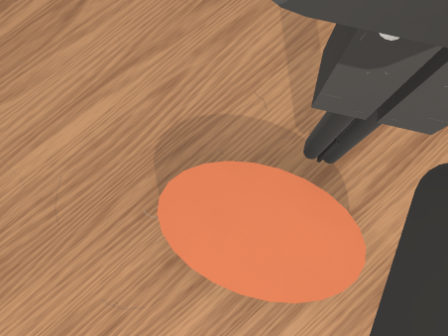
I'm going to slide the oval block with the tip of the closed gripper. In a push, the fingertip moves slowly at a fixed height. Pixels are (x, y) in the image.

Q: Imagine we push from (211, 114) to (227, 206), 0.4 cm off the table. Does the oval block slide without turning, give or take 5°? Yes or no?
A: No
